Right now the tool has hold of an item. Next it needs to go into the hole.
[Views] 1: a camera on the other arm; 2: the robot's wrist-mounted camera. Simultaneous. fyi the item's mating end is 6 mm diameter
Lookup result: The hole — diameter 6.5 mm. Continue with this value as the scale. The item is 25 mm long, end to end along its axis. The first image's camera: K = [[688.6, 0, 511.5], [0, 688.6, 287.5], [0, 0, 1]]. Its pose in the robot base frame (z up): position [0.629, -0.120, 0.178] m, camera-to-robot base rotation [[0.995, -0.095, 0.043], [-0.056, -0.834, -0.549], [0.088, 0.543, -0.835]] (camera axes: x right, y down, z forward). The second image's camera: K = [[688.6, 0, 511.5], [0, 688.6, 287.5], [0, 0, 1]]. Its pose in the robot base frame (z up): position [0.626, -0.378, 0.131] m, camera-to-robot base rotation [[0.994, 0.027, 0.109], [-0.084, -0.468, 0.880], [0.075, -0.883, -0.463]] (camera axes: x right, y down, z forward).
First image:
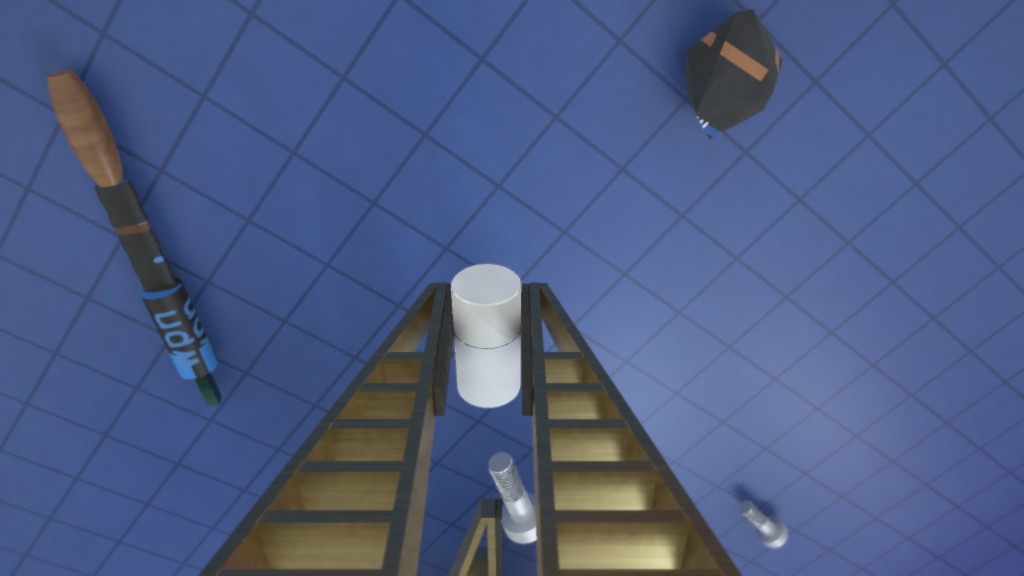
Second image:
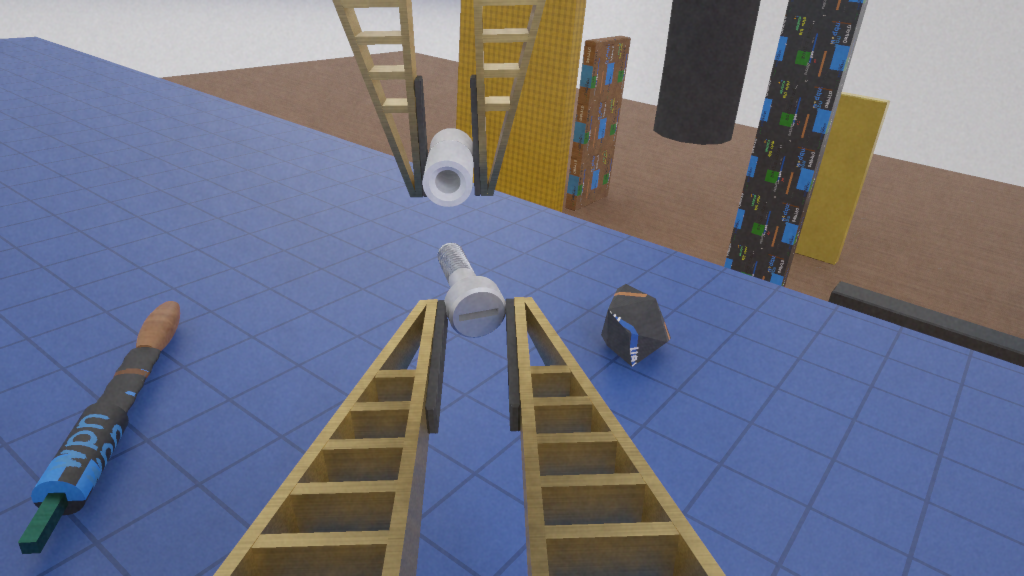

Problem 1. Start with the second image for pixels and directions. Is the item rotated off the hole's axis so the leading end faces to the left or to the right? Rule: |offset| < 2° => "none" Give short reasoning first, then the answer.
Leading end at x=450, y=254
20 mm back along its center line: x=472, y=300
If it were straight, that would be at x=445, y=302
The difference has a component of 26.9 px to the right
At about 5.1 px/mm, that's 26.9 / 5.1 = 5.3 mm
Its rear end leans asin(5.3 / 20) = 15° that way, so its leading end points to the left
So: Left
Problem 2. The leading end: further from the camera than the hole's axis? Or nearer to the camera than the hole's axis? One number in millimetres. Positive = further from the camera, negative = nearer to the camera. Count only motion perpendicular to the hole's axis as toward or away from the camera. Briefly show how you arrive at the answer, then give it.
The second image: leading end at x=450, y=254, hole at x=447, y=184
The first image: leading end at x=499, y=462, hole at x=488, y=384
Let g be the gap along the axis, d the offset away from the second image's camera, and s the offset to the right in the second image
s ≈ 2.5 mm
In the second image it looks 15.1 mm out along the axis: 0.39 g + 0.92 d - 0.02 s = 15.1
In the first image it looks 17.8 mm out along the axis: 0.71 g - 0.7 d - 0.08 s = 17.8
Solving: g = 29.3 mm, d = 4.0 mm
So: 4.0
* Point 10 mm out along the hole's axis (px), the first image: x=489, y=418
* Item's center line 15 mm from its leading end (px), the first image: x=516, y=500
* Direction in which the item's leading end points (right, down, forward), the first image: [-0.27, -0.77, -0.58]
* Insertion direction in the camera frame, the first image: [0.00, -0.80, -0.60]
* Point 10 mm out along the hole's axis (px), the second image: x=445, y=200
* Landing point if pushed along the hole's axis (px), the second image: x=455, y=199
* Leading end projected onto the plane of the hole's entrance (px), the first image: x=498, y=369
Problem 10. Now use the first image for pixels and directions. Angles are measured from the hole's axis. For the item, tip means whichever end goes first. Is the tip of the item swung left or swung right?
It's swung left.
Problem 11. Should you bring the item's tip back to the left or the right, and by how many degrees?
The right, 15°
